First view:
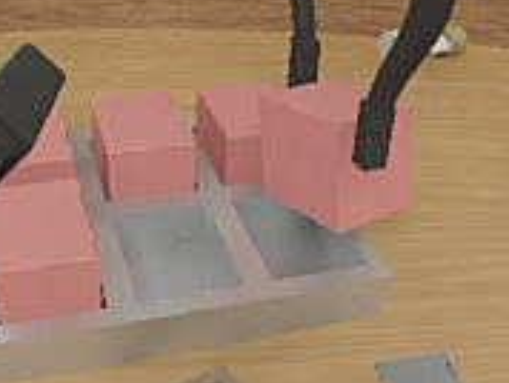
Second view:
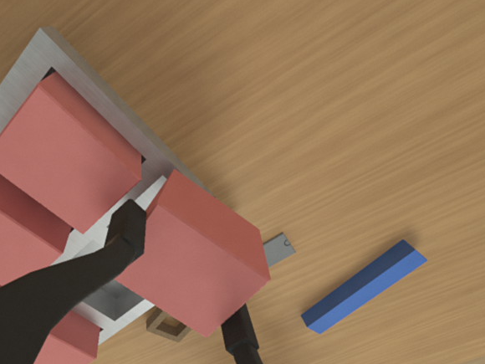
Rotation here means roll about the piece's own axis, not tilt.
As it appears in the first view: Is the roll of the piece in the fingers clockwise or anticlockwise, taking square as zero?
anticlockwise
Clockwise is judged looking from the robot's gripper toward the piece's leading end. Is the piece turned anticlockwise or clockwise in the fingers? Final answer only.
anticlockwise
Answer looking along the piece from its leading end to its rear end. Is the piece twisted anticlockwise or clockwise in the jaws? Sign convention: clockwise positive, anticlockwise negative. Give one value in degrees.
14
